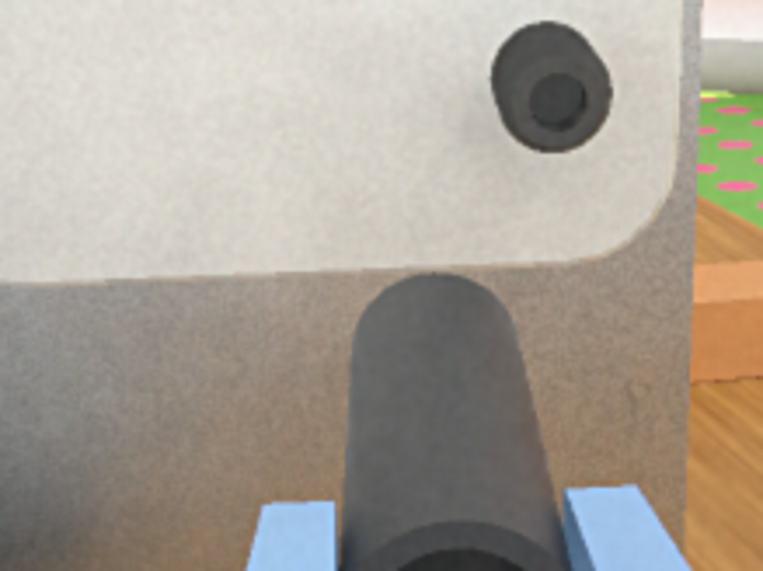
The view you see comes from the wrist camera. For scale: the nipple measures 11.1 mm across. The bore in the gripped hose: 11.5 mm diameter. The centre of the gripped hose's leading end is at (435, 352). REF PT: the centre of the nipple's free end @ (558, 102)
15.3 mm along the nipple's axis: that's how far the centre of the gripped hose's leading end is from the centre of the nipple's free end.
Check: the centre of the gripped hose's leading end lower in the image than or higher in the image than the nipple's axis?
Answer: Lower

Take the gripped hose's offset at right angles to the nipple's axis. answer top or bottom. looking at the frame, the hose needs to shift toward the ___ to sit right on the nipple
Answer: top
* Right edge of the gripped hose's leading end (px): (518, 352)
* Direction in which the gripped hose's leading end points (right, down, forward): [0.01, -0.40, 0.92]
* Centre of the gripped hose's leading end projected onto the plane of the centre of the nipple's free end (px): (430, 302)
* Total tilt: 0°
